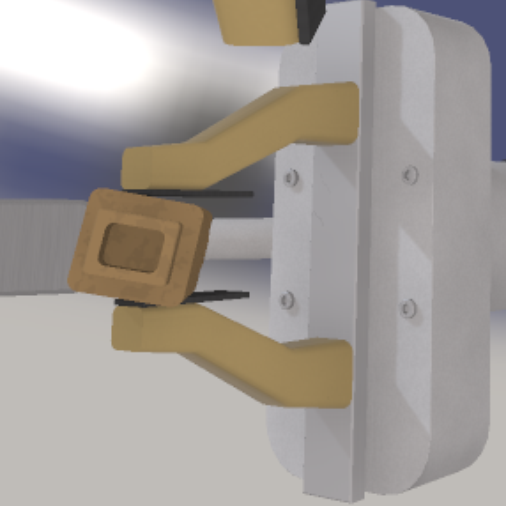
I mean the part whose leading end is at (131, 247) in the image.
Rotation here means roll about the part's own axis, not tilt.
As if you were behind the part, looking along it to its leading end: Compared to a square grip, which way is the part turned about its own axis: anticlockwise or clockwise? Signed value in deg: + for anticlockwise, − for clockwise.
+11
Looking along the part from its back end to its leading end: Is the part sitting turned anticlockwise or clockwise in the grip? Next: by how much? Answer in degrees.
11° anticlockwise
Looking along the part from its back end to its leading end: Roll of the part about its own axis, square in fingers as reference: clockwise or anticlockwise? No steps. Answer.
Anticlockwise
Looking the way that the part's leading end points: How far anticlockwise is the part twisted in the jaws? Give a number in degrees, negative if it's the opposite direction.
+11
